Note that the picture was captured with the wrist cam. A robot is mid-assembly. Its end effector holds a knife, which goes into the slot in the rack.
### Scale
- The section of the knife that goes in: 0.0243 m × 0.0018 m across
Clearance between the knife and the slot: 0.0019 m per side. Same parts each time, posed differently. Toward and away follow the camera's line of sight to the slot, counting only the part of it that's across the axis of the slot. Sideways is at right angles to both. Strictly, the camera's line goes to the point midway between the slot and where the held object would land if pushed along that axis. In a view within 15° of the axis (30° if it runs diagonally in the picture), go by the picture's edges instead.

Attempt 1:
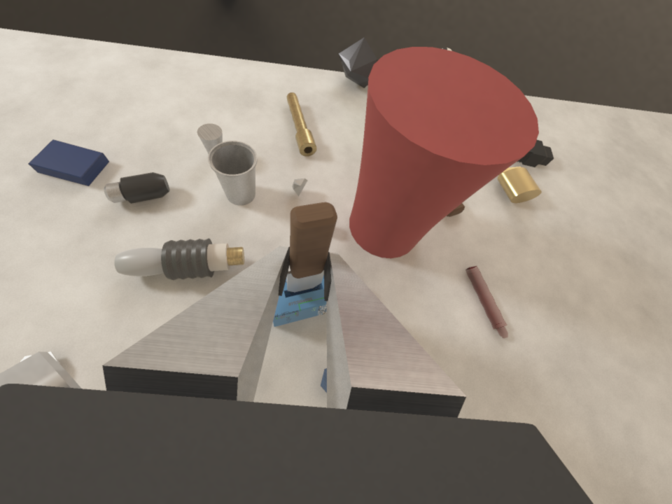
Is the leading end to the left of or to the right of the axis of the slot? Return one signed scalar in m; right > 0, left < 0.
0.0000
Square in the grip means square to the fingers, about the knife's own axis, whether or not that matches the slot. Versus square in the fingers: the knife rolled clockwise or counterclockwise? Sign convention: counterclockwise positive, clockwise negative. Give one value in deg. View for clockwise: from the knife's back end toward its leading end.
21
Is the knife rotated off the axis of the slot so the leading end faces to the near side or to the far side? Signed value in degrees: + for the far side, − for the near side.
0

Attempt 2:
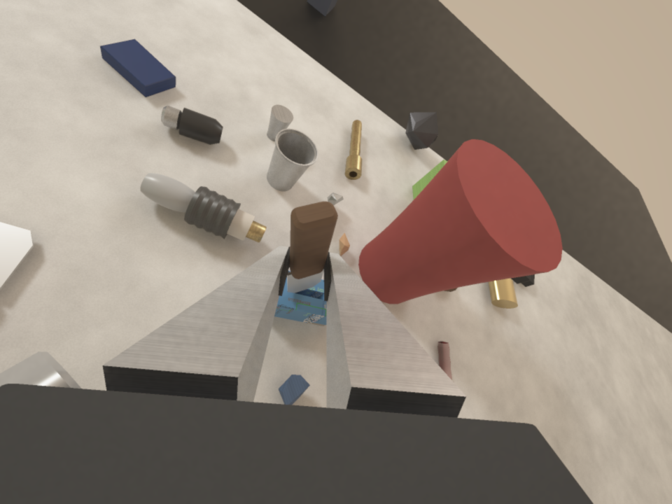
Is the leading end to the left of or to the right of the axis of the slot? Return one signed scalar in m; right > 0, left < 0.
-0.0033
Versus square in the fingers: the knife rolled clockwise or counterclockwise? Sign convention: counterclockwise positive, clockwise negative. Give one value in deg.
26
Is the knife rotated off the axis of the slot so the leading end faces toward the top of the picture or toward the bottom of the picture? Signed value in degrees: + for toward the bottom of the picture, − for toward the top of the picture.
1

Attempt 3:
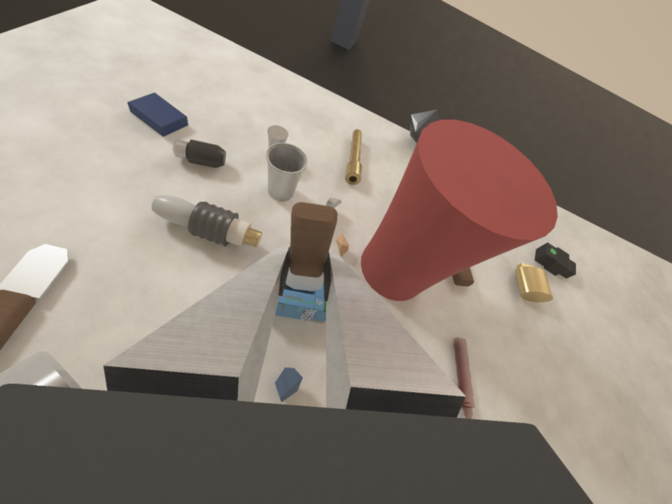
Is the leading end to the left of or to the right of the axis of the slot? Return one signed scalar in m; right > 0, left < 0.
0.0041
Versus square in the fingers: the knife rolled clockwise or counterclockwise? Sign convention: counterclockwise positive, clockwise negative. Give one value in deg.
0
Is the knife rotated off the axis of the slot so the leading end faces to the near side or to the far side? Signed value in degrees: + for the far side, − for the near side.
6

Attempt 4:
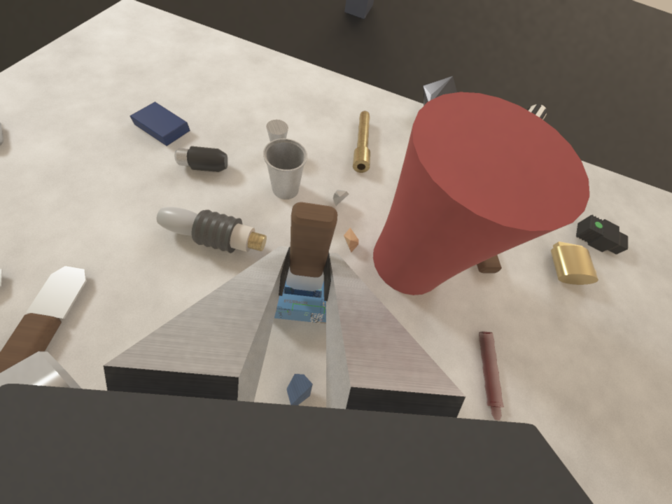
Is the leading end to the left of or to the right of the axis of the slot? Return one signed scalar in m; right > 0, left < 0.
0.0000
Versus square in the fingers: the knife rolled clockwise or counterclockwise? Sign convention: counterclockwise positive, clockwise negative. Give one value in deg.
0
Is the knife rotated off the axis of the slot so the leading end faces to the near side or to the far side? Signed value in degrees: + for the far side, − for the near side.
0

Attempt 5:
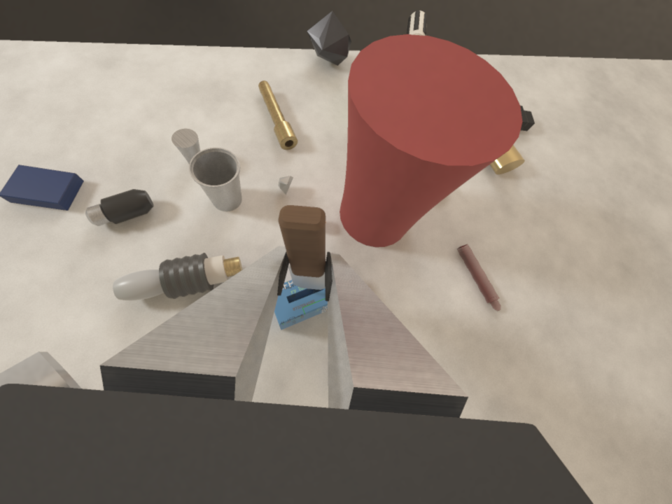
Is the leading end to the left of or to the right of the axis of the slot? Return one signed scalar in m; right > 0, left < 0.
0.0038
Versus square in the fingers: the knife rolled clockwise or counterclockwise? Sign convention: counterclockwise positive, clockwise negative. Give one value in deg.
0
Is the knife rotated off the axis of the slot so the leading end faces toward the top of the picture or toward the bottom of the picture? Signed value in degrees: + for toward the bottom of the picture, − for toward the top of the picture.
3

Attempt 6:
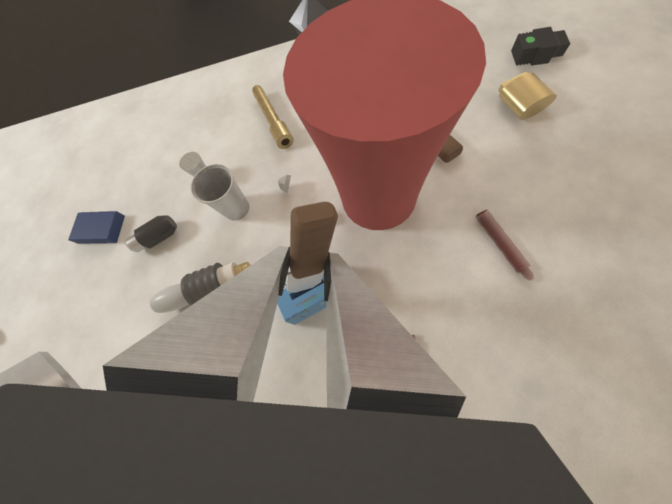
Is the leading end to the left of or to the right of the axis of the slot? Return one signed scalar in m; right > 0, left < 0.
0.0005
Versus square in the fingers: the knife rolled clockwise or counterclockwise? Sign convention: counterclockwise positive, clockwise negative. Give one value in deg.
24
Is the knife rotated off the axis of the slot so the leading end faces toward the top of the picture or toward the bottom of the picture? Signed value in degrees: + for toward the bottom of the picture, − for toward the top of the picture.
8

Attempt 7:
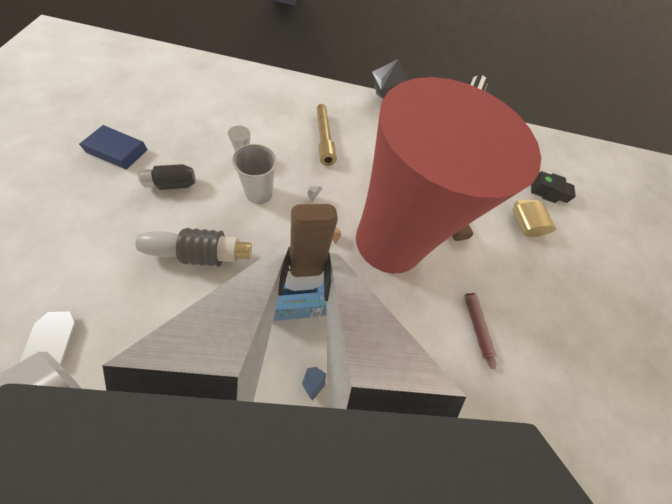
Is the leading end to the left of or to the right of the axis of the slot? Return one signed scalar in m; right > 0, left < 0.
0.0026
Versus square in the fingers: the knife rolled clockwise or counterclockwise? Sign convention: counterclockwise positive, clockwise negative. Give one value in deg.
12
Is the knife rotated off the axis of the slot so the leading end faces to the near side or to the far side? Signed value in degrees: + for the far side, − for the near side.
0

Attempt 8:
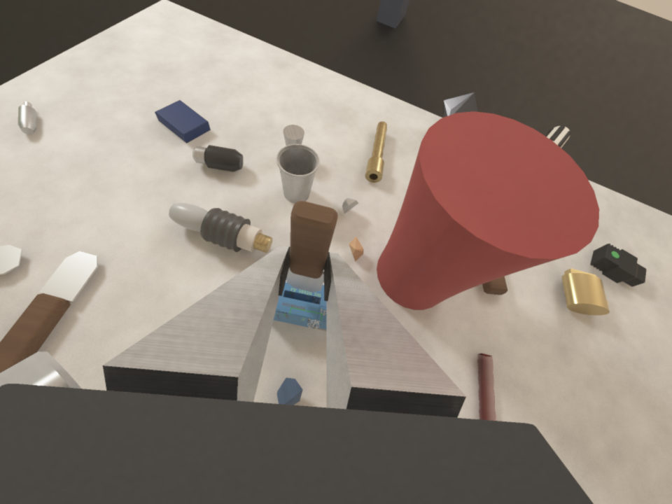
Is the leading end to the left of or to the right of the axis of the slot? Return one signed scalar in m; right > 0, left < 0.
0.0001
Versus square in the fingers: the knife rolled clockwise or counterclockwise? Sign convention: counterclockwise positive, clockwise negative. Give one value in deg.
-7
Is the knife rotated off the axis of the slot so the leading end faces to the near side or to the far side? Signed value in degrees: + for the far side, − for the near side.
0
